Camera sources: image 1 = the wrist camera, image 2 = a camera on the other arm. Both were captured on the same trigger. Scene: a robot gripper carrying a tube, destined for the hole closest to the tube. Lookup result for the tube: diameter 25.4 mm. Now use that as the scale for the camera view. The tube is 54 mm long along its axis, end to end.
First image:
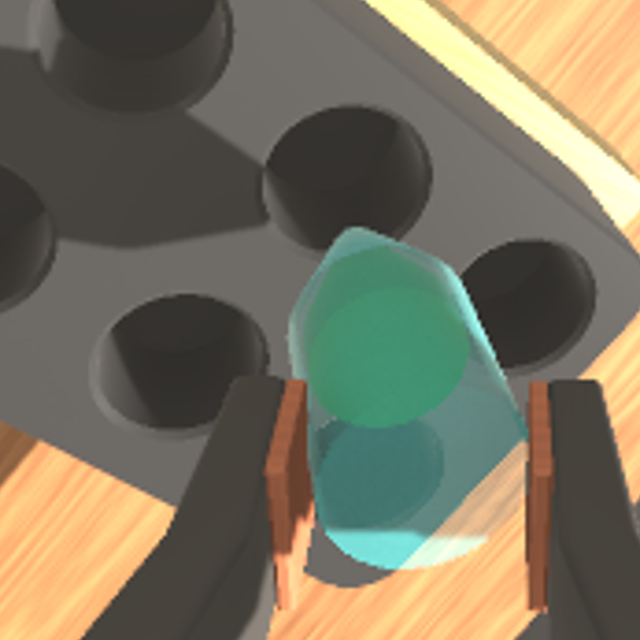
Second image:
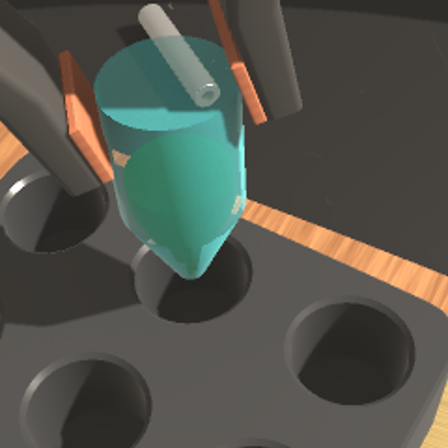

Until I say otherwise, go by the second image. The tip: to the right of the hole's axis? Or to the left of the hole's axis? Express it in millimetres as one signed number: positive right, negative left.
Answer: 0.3
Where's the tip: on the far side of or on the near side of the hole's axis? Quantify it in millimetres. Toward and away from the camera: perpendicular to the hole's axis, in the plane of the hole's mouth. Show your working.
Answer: The second image: tip at (191, 267), hole at (190, 273)
The first image: tip at (355, 245), hole at (345, 184)
Let g be the gap along the axis, d the offset away from the second image's camera, and s the offset to the right in the second image
s ≈ 0.3 mm
In the second image it looks 1.2 mm out along the axis: 0.6 g + 0.8 d = 1.2
In the first image it looks 9.4 mm out along the axis: 0.47 g - 0.84 d + 0.27 s = 9.4
Solving: g = 9.6 mm, d = -5.7 mm
Answer: near side, 5.7 mm
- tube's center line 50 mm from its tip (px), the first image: (420, 458)
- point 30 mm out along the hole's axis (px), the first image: (377, 281)
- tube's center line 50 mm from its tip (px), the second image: (169, 95)
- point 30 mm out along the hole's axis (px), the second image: (178, 185)
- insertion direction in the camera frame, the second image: [0.03, 0.53, 0.84]
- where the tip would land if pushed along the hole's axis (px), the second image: (194, 293)
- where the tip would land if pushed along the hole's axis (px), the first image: (346, 216)
